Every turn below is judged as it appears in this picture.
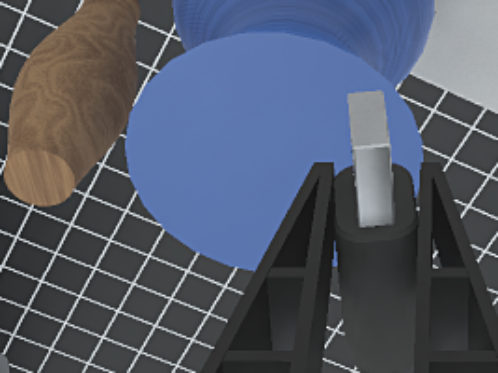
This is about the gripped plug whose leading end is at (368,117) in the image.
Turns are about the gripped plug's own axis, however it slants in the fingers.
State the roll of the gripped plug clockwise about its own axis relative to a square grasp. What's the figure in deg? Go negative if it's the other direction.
-7
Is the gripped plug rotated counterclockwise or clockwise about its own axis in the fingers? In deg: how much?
7° counterclockwise
